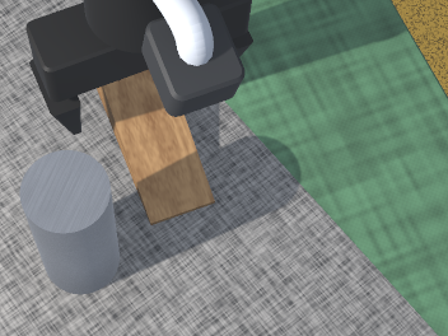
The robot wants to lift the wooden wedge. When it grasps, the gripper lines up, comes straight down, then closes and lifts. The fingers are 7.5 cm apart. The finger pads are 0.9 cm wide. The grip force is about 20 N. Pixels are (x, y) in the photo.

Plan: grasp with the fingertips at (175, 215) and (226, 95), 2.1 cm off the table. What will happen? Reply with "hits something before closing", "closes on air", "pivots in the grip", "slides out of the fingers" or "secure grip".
closes on air
